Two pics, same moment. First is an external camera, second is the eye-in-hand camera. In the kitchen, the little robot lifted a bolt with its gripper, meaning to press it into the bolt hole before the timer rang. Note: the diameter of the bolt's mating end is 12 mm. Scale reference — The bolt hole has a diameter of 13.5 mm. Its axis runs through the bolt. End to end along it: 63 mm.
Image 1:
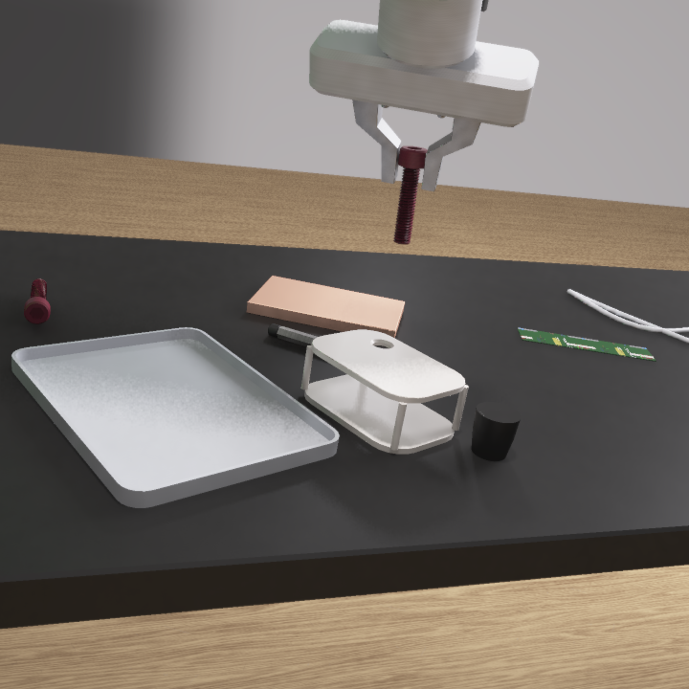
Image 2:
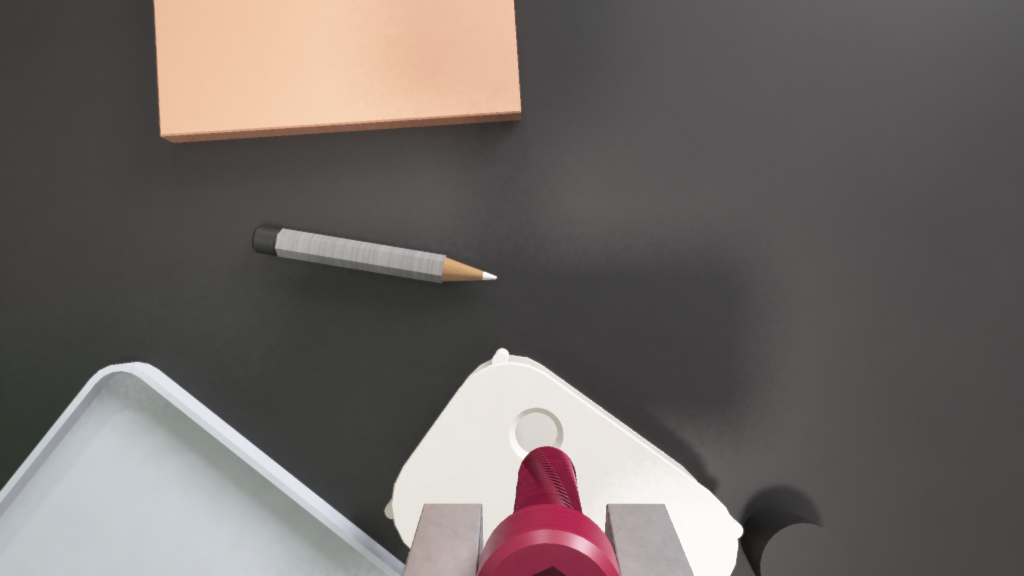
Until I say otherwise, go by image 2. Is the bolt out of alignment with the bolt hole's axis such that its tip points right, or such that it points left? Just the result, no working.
Right
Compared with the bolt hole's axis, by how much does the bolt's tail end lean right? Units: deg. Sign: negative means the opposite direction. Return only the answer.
-2
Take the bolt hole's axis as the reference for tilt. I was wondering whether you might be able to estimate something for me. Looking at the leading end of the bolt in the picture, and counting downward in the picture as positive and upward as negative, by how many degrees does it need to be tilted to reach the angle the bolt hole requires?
+2°
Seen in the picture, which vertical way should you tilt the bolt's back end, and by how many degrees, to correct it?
Up, 2°
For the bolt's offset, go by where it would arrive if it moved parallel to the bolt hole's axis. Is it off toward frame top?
Yes
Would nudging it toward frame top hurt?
Yes
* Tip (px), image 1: (401, 242)
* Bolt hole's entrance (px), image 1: (382, 343)
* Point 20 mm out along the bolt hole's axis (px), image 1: (386, 317)
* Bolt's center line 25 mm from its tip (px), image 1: (406, 206)
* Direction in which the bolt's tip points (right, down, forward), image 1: [-0.10, 0.91, 0.40]
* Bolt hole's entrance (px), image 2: (536, 435)
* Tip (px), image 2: (547, 473)
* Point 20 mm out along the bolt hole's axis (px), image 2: (538, 447)
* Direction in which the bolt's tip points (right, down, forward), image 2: [0.04, 0.00, 1.00]
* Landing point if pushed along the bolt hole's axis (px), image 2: (536, 420)
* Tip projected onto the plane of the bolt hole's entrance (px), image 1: (383, 341)
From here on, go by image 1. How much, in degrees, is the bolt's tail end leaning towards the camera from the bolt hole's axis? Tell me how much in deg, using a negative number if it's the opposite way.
2
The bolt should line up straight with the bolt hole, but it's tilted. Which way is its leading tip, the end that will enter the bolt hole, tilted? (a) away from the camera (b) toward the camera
a
